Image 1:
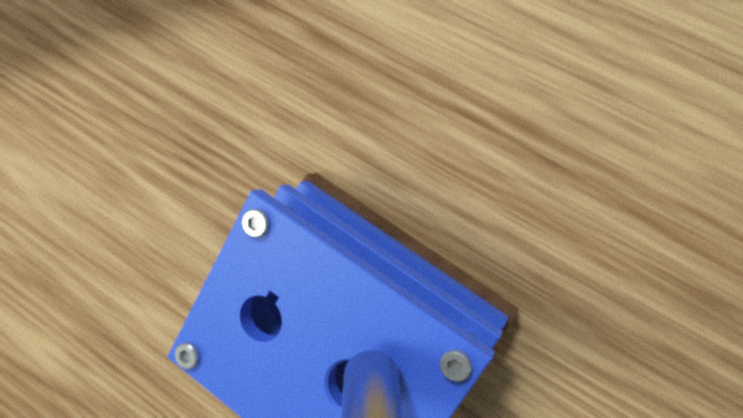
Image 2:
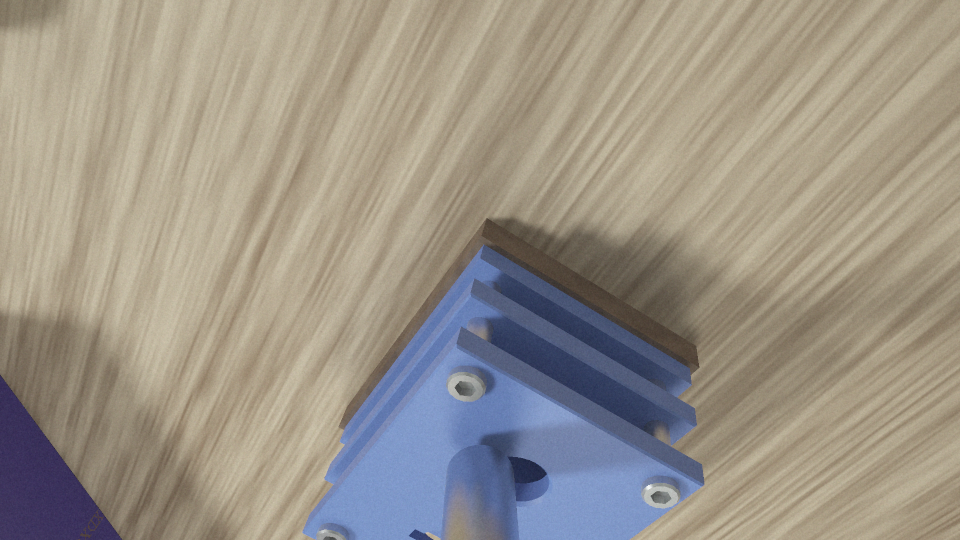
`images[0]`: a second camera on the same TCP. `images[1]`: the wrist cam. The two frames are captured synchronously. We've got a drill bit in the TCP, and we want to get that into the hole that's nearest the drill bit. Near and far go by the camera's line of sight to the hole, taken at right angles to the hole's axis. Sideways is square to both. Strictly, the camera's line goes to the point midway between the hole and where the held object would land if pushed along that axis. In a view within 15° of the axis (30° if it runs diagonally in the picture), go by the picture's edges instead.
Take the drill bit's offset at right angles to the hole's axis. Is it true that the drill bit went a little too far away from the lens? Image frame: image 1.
No
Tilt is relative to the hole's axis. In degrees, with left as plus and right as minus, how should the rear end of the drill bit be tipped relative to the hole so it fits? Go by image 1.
+20°
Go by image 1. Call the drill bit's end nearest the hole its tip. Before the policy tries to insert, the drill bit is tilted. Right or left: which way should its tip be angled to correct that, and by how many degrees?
Right, 20 degrees
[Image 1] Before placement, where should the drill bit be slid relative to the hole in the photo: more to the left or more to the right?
It should be slid more to the left.
